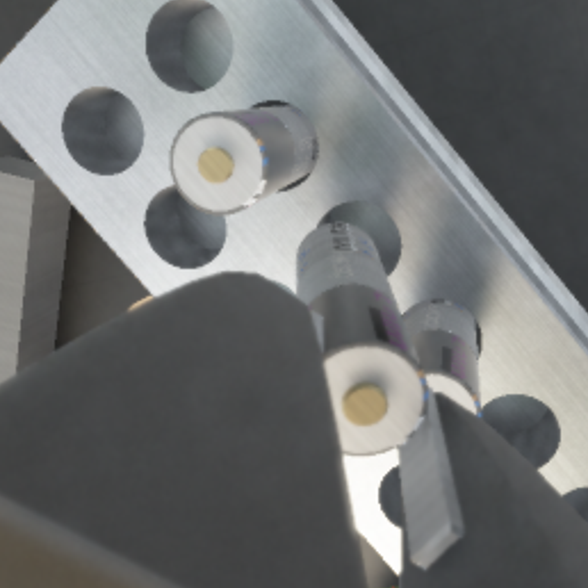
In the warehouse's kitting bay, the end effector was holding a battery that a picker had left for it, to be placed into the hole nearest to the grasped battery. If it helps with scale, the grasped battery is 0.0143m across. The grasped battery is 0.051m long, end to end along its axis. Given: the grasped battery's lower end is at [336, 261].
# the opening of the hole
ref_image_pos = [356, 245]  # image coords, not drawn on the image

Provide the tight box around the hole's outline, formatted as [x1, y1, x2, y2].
[313, 201, 401, 288]
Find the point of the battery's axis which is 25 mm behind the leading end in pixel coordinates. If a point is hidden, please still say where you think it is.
[347, 315]
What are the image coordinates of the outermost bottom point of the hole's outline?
[356, 288]
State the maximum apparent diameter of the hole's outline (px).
89
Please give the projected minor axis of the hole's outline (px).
86
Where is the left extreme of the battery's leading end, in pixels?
[295, 263]
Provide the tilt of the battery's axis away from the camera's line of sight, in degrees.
18
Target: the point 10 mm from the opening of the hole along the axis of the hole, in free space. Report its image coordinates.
[349, 257]
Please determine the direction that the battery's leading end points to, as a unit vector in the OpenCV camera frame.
[-0.05, -0.32, 0.95]
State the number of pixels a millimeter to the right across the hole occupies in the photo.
5.4
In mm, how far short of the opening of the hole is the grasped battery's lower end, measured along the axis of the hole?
Unclear when looking along the axis: roughly 3 to 18 mm. A side view would settle it.
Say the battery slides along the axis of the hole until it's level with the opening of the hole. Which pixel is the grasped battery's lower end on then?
[344, 251]
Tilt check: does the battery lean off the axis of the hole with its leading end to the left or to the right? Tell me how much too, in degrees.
12 degrees left
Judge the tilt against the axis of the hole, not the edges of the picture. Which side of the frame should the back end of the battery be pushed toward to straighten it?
Left
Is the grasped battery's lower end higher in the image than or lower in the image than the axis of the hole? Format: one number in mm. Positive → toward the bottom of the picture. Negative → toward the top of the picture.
1.1
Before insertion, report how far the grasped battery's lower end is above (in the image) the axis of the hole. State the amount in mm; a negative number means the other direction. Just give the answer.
-1.1
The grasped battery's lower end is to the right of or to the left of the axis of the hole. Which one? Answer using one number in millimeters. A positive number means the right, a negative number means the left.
-2.3
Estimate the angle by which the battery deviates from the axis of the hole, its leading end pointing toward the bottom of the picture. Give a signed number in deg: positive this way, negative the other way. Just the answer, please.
-4
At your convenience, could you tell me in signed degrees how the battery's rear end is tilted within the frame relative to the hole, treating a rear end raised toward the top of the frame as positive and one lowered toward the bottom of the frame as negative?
-4°
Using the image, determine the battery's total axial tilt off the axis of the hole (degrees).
13
